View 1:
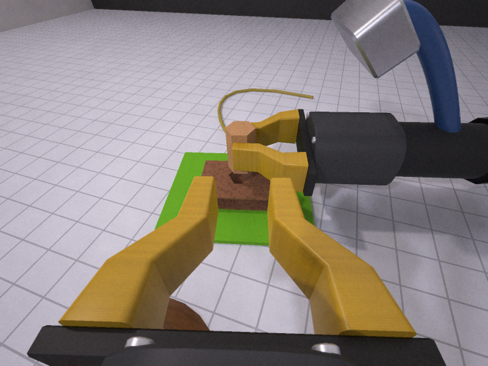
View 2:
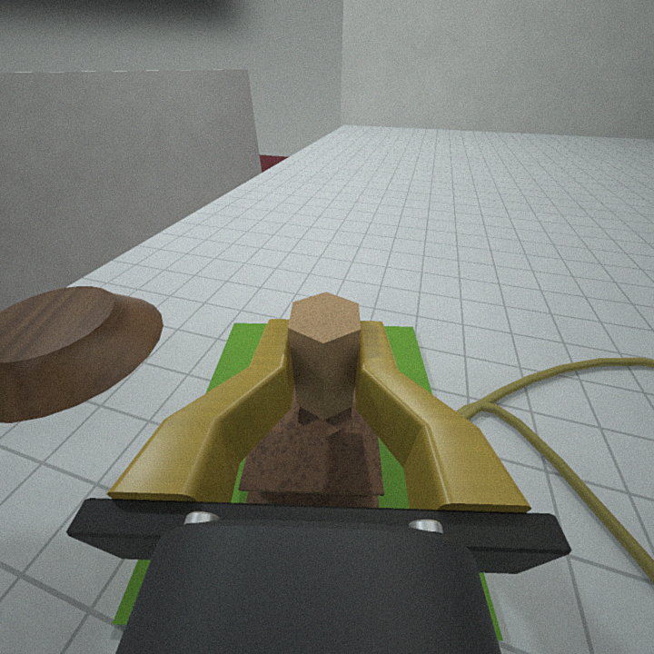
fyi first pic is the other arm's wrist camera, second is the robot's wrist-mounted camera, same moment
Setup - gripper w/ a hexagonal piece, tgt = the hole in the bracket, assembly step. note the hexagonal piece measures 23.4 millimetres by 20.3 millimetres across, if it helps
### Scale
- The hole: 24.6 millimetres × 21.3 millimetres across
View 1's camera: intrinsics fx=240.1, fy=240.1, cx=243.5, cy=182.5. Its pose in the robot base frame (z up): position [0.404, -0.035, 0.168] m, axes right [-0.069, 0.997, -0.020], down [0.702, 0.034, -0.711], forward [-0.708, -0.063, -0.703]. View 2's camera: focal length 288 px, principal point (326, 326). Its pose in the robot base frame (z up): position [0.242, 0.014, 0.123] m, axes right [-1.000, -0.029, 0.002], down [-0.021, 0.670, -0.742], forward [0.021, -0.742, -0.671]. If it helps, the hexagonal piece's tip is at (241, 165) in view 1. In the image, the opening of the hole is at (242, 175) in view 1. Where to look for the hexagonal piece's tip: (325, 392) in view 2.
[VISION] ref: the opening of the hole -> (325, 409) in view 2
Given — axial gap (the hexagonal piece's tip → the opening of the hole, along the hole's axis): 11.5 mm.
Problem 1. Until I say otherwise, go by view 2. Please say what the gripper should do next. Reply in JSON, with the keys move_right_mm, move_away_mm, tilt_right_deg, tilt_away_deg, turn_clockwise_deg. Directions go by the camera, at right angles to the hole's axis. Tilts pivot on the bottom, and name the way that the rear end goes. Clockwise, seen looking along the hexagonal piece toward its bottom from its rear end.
{"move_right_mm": 0.0, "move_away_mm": -0.1, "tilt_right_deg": 0, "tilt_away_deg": 0, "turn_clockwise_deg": 0}
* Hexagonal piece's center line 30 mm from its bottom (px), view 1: (240, 137)
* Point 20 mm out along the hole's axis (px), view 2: (325, 378)
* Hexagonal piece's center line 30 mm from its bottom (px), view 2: (325, 335)
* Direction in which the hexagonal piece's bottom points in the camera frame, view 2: [0.00, 0.74, 0.67]
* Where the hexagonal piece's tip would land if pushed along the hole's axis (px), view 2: (325, 408)
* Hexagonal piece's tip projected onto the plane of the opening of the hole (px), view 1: (242, 175)
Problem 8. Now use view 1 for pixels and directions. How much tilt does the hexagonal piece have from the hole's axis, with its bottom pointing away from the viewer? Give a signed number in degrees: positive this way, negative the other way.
0
